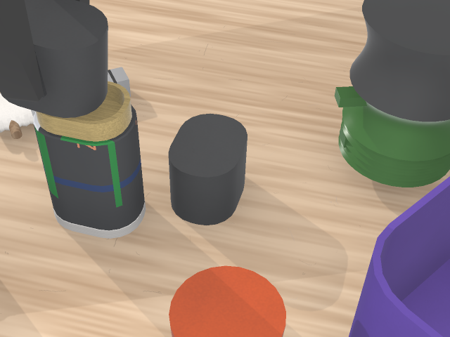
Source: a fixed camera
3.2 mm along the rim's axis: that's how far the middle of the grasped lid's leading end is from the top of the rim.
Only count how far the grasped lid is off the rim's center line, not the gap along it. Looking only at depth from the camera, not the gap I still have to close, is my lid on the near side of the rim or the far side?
It's on the far side.
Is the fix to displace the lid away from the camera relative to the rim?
No
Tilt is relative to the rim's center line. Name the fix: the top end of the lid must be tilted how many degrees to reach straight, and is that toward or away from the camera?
3 degrees away from the camera
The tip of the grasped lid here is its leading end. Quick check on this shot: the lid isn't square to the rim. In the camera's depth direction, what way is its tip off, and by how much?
Away from the camera, 3°
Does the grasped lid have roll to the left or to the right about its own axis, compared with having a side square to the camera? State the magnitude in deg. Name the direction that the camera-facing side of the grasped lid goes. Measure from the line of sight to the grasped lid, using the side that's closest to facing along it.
28° left
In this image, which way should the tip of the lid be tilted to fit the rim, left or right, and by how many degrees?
Right, 6 degrees
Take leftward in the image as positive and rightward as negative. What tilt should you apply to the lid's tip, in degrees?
-6°
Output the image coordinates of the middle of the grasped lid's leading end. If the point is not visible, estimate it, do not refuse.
(53, 87)
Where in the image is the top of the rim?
(82, 98)
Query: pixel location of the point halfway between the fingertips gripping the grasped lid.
(50, 69)
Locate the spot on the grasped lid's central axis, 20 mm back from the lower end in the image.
(50, 46)
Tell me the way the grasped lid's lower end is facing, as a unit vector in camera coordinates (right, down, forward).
[-0.13, 0.69, 0.72]
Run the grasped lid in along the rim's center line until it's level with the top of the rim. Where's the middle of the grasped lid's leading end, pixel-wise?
(54, 93)
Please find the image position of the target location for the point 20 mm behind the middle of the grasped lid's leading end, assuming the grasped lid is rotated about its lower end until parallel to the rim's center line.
(45, 44)
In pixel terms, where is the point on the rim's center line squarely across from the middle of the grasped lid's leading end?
(81, 92)
